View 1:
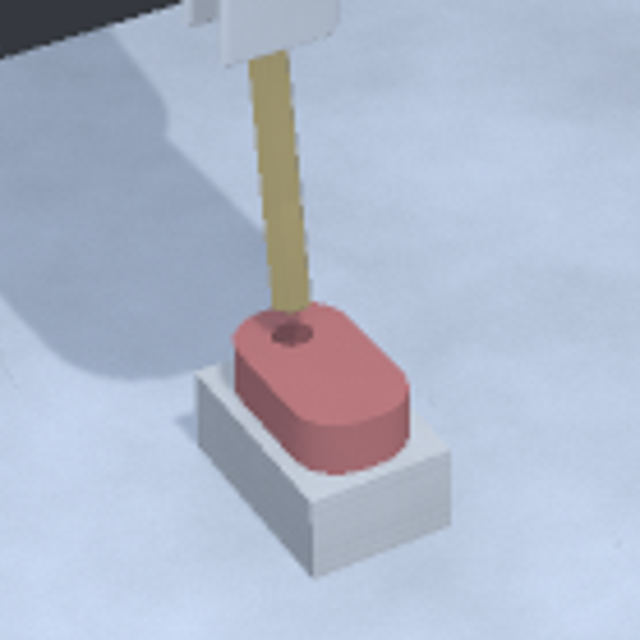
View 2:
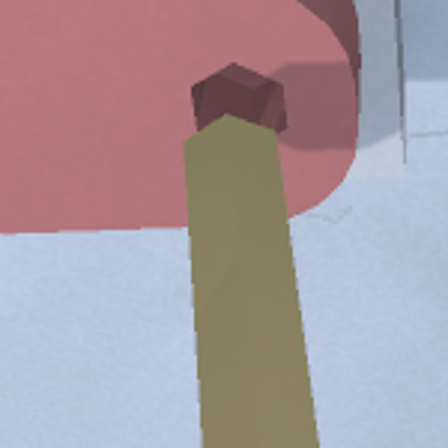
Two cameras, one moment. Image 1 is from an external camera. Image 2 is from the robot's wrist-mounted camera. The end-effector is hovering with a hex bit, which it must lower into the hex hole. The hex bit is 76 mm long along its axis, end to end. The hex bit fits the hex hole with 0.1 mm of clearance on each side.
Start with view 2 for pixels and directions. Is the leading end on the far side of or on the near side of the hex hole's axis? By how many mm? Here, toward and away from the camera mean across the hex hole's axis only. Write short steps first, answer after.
View 2: leading end at (232,155), hex hole at (239,107)
View 1: leading end at (292,304), hex hole at (292,334)
Let g be the gap along the axis, d the offset away from view 2's camera, and s the offset to the right in view 2
s ≈ 0.0 mm
In view 2 it looks 3.7 mm out along the axis: 0.54 g + 0.84 d = 3.7
In view 1 it looks 5.5 mm out along the axis: 0.81 g + 0.15 d + 0.56 s = 5.5
Solving: g = 6.8 mm, d = 0.0 mm
Answer: 0.0 mm
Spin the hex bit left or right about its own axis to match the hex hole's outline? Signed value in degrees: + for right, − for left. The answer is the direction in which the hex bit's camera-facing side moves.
1
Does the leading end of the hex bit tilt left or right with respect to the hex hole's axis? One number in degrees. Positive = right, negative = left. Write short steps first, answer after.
Leading end at (232,155)
30 mm back along its center line: (258,409)
If it were straight, that would be at (198,414)
The difference has a component of 59.0 px right
At about 15.84 px/mm, that's 59.0 / 15.84 = 3.7 mm
Its tail end leans asin(3.7 / 30) = 7° that way, so its leading end points left
Answer: -7
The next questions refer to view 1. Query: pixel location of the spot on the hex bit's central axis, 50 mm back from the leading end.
(268,59)
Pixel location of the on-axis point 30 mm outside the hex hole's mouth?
(288,199)
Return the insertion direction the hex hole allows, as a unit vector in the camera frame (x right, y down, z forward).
[-0.03, 0.88, 0.47]
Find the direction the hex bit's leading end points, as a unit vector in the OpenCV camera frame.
[0.04, 0.93, 0.38]
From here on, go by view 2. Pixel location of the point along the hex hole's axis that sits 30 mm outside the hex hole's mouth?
(207,346)
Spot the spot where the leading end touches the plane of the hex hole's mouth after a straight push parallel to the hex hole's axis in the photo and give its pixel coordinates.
(238,108)
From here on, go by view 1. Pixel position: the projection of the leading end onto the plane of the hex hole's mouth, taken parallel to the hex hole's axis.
(292,334)
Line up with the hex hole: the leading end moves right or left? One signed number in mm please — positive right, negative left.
-0.1
